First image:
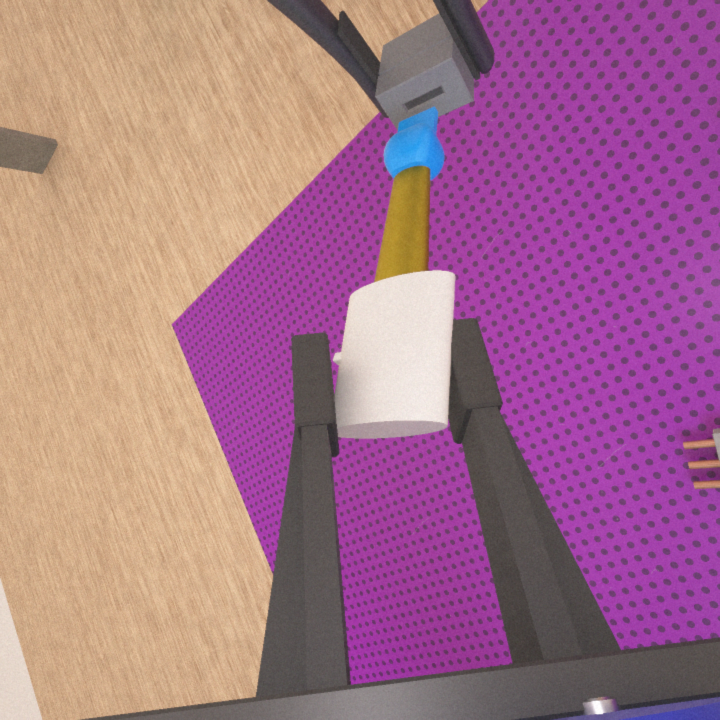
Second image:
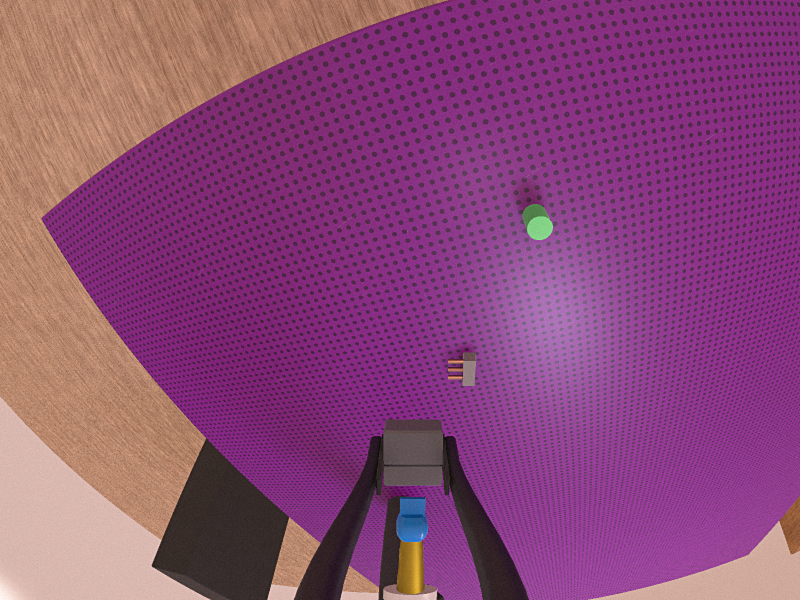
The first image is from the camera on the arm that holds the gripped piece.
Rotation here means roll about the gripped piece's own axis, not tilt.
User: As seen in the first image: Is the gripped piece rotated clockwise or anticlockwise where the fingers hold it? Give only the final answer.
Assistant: anticlockwise
